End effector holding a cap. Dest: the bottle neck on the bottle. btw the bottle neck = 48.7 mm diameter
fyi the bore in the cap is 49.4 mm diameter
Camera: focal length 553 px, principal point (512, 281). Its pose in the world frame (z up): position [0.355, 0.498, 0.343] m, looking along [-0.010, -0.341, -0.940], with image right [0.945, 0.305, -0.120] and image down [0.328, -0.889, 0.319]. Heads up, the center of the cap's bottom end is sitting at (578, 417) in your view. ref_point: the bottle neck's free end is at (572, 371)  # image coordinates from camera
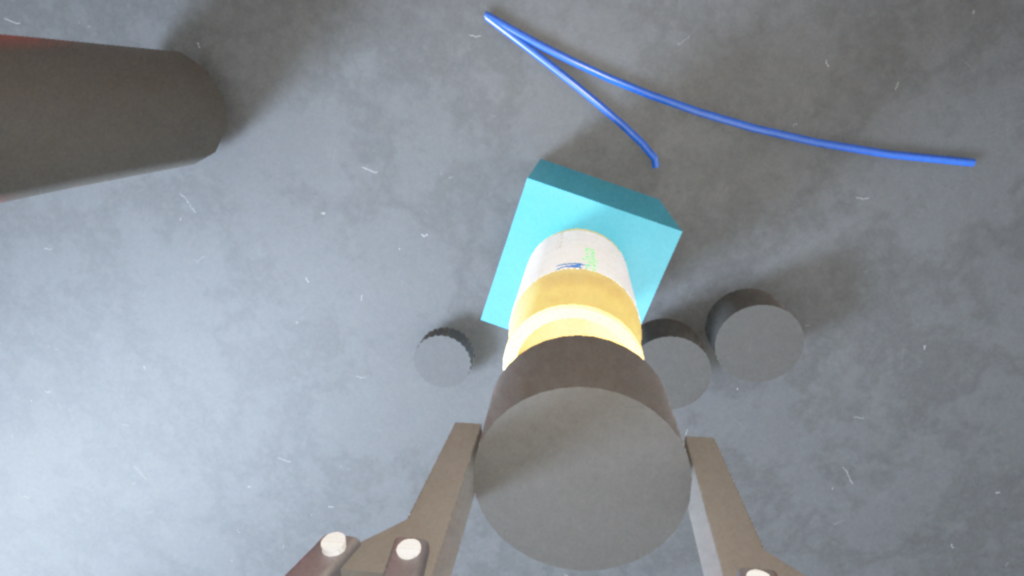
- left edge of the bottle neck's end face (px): (505, 368)
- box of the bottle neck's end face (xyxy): [505, 308, 642, 430]
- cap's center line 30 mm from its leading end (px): (580, 482)
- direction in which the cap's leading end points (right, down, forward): [0.10, -0.30, 0.95]
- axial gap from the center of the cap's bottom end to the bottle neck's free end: 26.7 mm
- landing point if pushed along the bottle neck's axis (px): (579, 374)

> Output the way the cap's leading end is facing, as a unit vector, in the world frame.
[-0.02, -0.02, -1.00]

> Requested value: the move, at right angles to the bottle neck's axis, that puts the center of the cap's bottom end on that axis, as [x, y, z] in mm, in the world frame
[-2.3, 0.1, 0.0]

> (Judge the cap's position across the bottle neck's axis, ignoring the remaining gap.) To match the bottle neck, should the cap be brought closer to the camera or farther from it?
Closer

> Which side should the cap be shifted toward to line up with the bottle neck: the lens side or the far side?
the lens side

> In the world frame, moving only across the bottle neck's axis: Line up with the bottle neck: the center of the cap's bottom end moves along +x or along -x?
-x

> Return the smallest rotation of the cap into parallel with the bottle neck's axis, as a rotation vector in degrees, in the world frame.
[1, -1, 0]

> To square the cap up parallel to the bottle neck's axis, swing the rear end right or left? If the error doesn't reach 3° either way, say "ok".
ok
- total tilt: 1.8°
